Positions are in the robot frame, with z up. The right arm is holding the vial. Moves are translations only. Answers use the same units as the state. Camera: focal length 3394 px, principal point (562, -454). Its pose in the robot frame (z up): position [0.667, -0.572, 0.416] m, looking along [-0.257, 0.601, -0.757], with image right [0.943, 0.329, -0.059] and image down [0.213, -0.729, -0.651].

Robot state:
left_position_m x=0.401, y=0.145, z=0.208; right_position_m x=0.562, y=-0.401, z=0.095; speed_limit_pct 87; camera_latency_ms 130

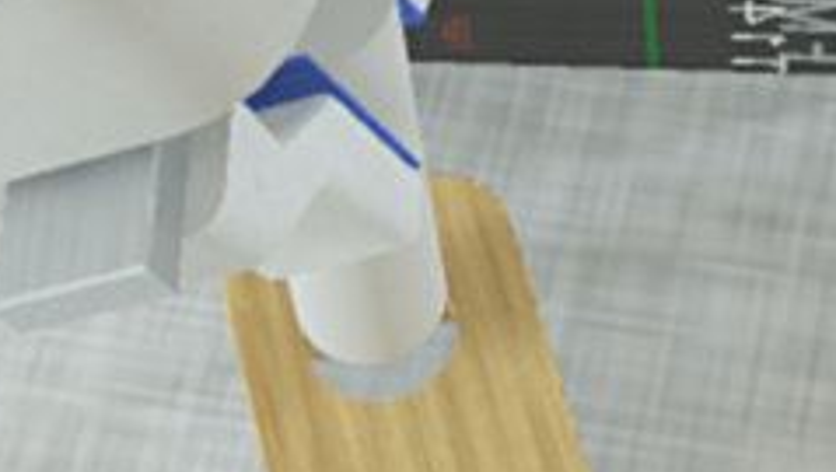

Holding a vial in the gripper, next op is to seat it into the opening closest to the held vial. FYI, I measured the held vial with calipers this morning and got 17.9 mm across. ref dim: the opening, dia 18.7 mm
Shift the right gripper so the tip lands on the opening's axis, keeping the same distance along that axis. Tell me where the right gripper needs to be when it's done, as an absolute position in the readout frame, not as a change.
x=0.562, y=-0.401, z=0.095
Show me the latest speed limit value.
87%
